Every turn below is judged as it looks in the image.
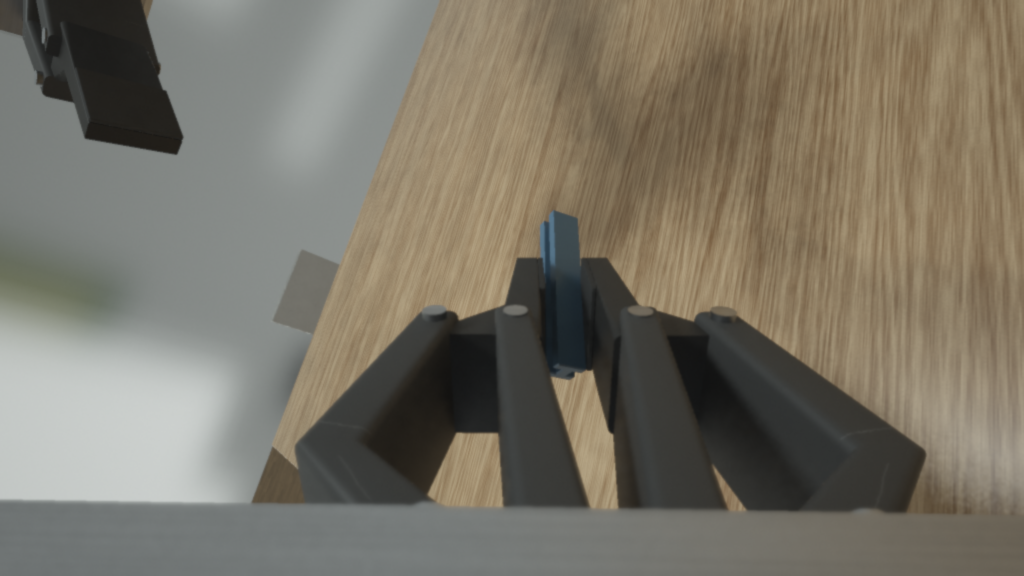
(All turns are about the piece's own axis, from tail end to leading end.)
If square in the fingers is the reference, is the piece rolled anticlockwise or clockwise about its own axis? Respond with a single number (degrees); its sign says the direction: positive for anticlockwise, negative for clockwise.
-27
